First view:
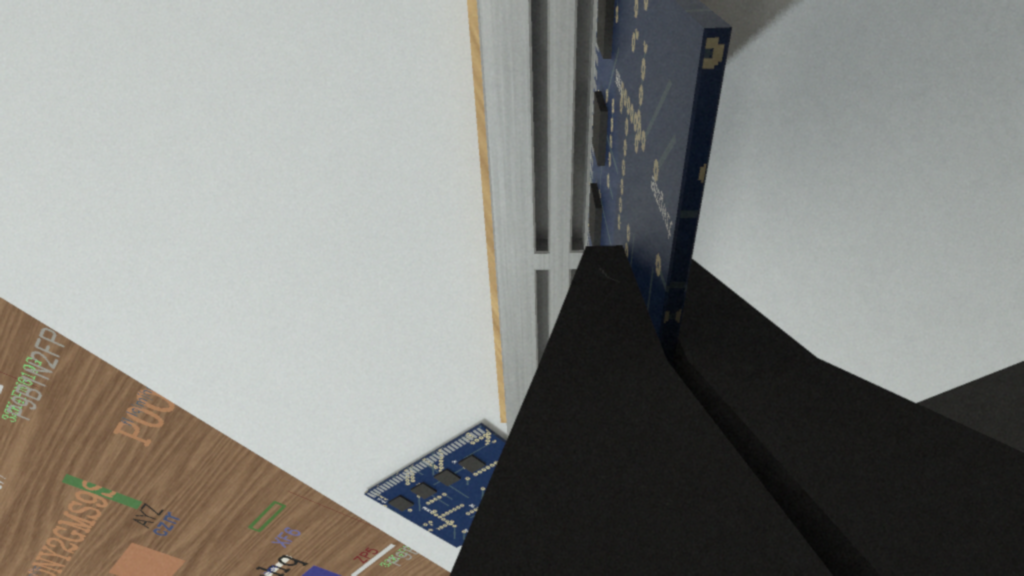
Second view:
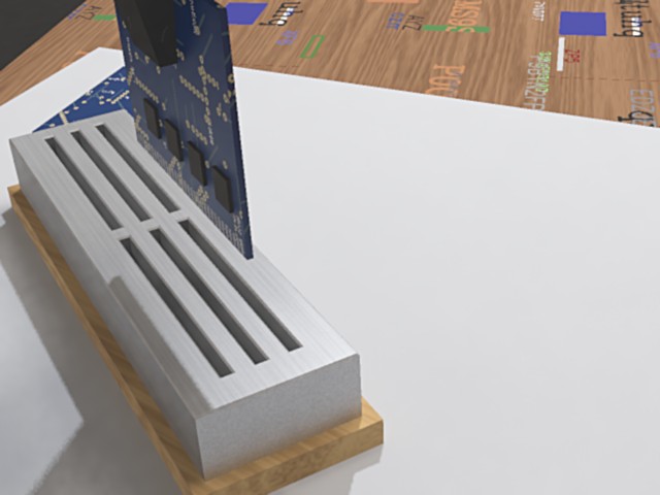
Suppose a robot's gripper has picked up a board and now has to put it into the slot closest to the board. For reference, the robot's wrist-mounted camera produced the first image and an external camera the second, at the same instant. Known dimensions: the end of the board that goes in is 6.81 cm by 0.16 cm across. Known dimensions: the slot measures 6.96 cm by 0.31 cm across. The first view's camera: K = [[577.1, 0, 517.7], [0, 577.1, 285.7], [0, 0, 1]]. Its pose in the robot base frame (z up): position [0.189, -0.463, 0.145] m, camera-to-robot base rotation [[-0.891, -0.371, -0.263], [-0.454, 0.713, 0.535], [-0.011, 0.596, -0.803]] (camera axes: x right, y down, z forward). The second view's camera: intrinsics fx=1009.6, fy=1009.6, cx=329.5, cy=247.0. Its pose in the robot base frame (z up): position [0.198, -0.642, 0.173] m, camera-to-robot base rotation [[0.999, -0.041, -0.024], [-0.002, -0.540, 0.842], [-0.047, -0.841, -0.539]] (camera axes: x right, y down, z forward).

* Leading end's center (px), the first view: (595, 165)
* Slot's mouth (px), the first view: (582, 111)
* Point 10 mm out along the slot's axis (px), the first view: (586, 129)
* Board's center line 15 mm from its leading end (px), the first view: (605, 208)
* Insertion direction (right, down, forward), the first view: [0.01, -0.60, 0.80]
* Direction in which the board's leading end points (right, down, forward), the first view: [0.01, -0.60, 0.80]
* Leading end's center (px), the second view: (189, 194)
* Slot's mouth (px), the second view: (201, 287)
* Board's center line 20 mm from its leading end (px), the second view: (178, 118)
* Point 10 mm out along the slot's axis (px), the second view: (197, 255)
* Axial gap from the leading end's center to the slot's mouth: 27.7 mm
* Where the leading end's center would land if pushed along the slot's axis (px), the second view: (203, 289)
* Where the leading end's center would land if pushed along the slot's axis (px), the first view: (582, 108)
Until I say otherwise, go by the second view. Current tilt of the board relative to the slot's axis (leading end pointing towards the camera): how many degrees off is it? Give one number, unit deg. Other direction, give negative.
0
